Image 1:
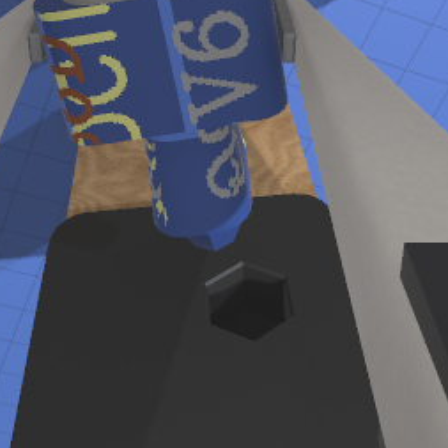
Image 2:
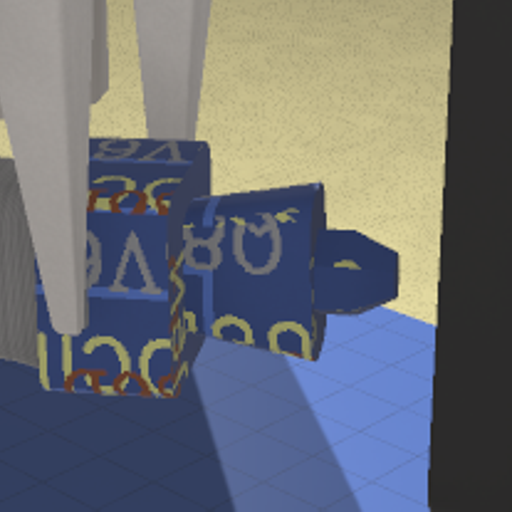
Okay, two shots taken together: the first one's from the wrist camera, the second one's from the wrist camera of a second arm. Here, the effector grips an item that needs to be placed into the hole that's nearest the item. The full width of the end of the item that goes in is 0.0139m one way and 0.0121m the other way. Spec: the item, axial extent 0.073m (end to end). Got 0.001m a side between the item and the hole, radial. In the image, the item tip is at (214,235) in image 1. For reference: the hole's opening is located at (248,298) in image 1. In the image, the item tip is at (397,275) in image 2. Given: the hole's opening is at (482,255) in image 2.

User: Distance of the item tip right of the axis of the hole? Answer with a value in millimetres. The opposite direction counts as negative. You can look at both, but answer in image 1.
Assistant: -5.2

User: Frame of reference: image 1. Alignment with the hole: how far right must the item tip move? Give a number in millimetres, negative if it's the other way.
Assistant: 5.2

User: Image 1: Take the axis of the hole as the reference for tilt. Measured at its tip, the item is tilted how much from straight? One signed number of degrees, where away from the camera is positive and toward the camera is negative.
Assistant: -3°

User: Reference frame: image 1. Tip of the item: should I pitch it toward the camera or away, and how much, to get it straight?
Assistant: Away, 3°

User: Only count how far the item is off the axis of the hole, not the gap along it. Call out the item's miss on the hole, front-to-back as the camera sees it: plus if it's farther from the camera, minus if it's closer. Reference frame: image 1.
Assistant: +2.9 mm

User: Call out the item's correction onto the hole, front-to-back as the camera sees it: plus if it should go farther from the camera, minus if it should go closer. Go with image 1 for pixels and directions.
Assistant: -2.9 mm

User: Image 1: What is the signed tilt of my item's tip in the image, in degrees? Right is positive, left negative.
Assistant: 6°

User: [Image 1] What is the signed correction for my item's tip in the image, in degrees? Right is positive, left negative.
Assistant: -6°

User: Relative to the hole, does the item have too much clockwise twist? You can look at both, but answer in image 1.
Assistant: Yes.

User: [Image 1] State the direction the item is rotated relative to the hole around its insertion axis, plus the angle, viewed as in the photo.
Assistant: clockwise, 3°

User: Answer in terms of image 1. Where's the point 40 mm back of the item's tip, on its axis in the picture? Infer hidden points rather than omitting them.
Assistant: (170,30)

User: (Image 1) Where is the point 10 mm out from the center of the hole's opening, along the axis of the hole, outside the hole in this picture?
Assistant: (246,256)

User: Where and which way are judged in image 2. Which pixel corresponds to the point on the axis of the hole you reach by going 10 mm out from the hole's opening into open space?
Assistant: (419,246)

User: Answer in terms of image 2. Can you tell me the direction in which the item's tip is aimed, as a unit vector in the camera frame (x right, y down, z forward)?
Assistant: [0.99, 0.01, -0.16]

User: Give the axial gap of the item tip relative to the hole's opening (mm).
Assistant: 12.2 mm

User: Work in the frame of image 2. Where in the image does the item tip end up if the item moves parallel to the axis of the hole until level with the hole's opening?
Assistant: (475,286)

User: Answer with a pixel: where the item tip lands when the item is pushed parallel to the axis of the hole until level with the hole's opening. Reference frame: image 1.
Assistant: (218,287)
